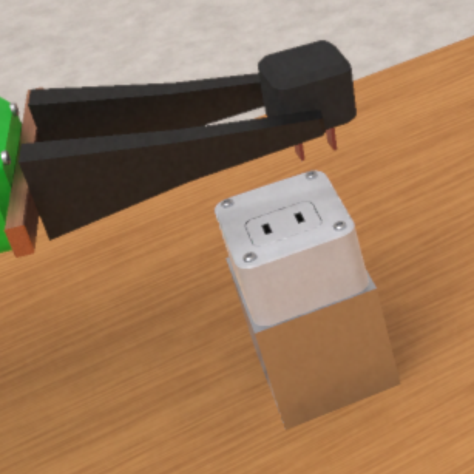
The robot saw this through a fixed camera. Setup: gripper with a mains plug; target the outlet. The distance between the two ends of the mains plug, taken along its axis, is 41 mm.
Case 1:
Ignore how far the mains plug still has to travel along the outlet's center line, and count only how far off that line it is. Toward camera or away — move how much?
2.0 mm toward the camera.

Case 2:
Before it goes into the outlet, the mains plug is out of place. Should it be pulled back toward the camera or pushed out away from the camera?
Pulled back

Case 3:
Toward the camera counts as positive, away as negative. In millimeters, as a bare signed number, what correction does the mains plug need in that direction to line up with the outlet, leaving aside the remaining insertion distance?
2.0

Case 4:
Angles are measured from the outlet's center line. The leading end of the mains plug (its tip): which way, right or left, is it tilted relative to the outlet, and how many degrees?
Left, 5°

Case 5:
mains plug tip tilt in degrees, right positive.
-5

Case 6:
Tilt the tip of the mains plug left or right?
Right

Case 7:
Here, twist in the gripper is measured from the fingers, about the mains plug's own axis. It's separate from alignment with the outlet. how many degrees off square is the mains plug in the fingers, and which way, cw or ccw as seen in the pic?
14° ccw

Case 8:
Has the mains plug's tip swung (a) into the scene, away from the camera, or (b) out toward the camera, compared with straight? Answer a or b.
a

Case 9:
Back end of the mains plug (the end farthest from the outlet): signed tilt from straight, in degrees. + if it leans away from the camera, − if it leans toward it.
-7°

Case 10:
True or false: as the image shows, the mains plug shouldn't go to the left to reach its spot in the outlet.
False
